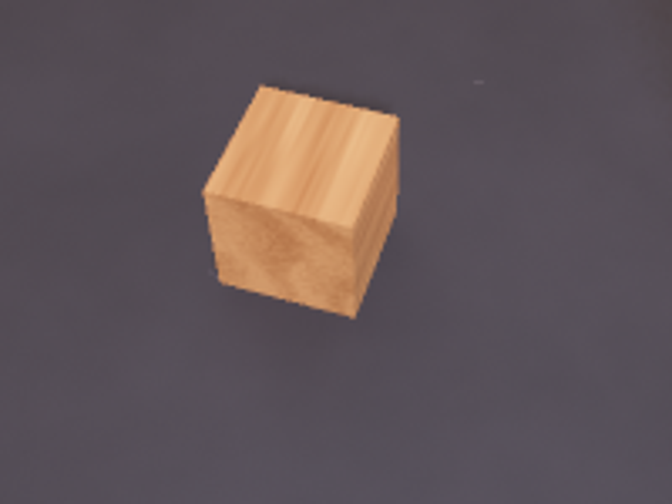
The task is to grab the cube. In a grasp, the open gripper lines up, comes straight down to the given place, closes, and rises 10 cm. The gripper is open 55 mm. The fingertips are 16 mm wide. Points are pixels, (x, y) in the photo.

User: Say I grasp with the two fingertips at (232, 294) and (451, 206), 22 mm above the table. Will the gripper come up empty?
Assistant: Yes
